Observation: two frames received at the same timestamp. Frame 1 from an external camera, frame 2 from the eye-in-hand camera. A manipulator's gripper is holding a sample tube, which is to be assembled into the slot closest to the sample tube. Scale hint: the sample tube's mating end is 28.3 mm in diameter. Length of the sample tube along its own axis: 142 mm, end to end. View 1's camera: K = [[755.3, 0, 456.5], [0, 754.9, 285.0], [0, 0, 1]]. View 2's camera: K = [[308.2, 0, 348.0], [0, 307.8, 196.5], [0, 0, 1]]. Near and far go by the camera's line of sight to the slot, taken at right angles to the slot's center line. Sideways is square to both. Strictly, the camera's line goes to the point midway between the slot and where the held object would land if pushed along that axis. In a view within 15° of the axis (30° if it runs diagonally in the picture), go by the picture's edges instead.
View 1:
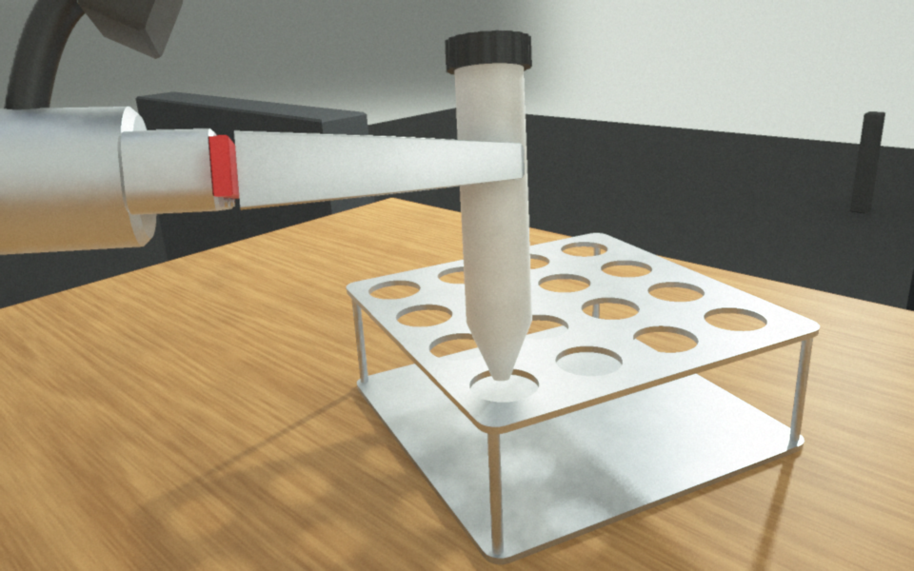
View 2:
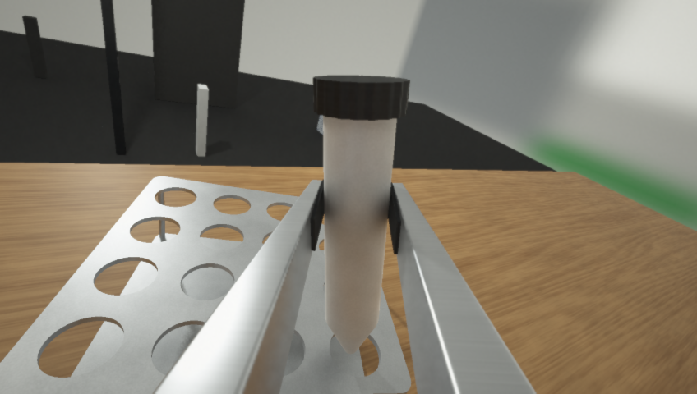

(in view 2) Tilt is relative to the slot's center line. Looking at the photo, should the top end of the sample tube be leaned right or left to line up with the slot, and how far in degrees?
Right, 14°

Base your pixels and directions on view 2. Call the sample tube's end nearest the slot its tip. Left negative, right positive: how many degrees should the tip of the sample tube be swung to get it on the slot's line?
-14°

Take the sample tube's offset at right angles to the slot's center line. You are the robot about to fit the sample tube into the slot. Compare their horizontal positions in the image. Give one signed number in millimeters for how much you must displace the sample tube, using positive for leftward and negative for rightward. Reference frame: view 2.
-3 mm

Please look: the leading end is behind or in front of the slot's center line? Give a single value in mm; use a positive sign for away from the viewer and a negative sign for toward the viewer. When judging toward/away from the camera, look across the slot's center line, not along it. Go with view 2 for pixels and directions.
-1
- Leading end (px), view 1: (501, 379)
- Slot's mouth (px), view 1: (504, 384)
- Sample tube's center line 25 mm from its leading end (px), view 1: (499, 321)
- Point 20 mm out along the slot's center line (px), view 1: (502, 342)
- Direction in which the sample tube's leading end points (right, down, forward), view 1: [0.05, 0.99, 0.12]
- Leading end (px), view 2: (350, 348)
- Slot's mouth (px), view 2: (355, 350)
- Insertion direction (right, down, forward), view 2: [-0.26, 0.84, 0.47]
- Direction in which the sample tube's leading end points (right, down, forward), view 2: [-0.02, 0.91, 0.42]
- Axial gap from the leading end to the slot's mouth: 1 mm
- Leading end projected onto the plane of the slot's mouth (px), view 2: (350, 349)
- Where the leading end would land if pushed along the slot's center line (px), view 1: (501, 381)
